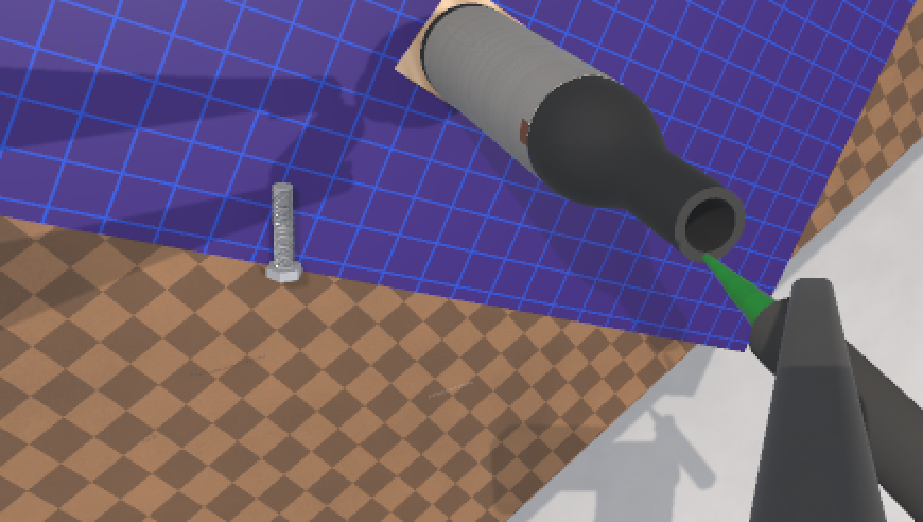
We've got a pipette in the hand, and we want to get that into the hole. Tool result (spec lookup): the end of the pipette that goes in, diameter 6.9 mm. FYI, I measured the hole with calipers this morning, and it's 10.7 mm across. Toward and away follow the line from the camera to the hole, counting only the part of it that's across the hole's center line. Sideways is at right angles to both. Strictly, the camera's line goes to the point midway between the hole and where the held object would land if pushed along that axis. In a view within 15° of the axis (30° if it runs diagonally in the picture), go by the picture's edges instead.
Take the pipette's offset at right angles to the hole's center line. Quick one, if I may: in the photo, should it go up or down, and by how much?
Up, 5.2 mm
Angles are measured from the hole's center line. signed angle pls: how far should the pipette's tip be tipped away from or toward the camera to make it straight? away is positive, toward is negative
+4°
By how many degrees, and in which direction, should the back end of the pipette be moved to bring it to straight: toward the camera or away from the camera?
4°, toward the camera
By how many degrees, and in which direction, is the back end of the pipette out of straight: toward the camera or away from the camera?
4°, away from the camera
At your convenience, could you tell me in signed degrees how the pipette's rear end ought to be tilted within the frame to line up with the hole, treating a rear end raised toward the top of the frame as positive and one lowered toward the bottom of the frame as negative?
+5°
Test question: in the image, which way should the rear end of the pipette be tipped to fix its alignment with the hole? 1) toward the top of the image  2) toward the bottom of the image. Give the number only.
1
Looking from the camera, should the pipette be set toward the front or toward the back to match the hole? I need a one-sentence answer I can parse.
It should be set toward the back.
